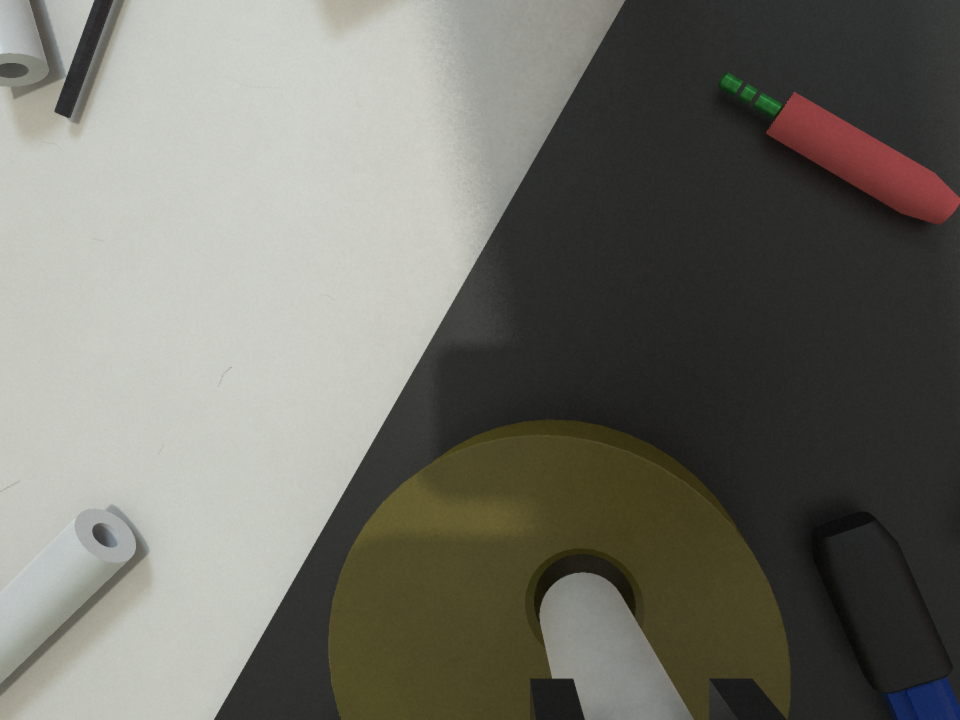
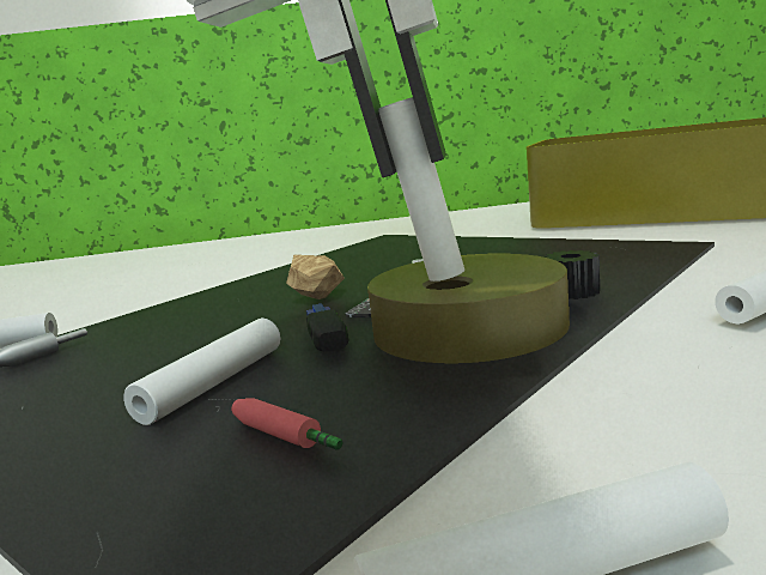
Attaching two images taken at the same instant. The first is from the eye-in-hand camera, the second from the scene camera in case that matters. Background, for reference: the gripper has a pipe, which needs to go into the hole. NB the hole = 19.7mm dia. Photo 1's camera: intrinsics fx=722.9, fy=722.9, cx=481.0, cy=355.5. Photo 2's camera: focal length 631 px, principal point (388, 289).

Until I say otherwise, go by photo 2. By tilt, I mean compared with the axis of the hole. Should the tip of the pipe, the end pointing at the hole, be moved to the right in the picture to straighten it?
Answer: No
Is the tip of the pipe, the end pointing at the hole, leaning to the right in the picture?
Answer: Yes
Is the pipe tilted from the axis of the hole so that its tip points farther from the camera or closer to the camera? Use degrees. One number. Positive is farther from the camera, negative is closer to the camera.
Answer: 0.9
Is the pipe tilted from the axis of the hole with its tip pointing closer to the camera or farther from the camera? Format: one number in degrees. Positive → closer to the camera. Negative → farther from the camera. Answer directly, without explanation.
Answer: -0.9
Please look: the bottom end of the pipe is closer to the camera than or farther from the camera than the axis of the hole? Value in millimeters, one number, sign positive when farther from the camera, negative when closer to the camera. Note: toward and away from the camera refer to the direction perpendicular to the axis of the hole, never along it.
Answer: 0.3
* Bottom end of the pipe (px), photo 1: (582, 615)
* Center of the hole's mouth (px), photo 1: (583, 607)
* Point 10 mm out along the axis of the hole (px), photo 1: (581, 627)
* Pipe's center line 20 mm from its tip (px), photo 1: (600, 660)
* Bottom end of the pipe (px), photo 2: (446, 274)
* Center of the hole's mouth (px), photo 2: (447, 282)
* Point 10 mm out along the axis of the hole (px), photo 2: (445, 260)
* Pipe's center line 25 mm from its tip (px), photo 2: (431, 220)
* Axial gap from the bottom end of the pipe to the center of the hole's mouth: 3.7 mm
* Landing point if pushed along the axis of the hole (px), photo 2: (447, 282)
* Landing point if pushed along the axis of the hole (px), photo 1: (583, 608)
